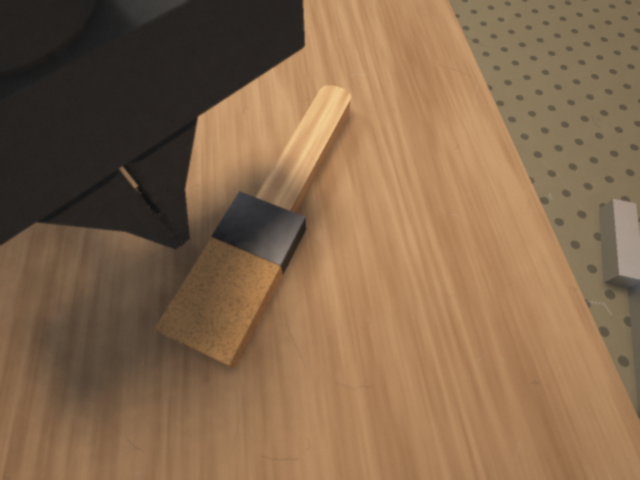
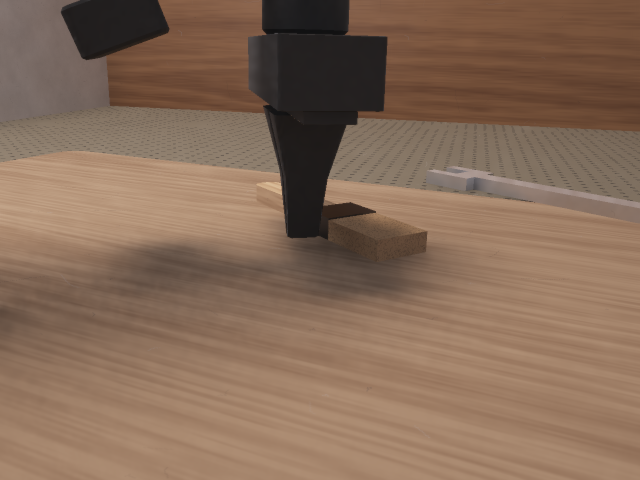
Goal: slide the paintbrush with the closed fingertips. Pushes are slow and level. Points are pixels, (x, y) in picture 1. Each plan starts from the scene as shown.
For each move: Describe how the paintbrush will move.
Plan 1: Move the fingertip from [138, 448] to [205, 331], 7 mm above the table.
It slides along with almost no turn.
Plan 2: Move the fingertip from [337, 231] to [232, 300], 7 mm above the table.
It slides, and turns clockwise by about 15° (seen from above).
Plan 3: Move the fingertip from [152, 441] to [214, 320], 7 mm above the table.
It slides along with almost no turn.
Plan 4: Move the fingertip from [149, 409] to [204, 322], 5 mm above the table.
It slides along with almost no turn.
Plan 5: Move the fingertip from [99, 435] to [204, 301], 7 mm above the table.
It slides along with almost no turn.
